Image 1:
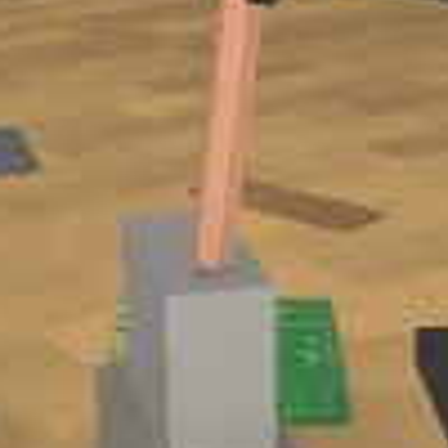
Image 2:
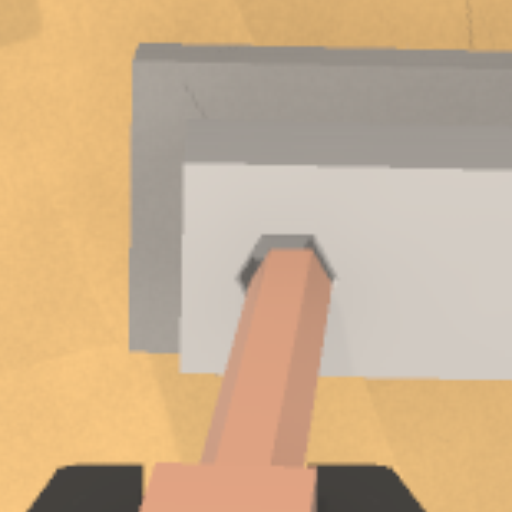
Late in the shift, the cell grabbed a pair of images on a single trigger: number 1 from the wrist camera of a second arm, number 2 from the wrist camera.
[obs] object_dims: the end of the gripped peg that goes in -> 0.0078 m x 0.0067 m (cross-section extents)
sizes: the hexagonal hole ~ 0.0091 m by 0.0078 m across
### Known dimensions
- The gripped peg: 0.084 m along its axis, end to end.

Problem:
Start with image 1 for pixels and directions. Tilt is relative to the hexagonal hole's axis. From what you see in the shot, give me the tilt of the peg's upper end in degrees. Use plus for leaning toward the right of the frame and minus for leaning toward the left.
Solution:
8°
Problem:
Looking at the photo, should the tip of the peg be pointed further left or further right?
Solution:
It should be pointed further right.
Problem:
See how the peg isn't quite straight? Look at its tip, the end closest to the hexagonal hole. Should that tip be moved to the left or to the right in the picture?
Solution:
Right
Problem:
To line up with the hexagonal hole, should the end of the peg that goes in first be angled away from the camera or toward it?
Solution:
toward
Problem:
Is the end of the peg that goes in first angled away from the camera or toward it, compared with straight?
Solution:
away
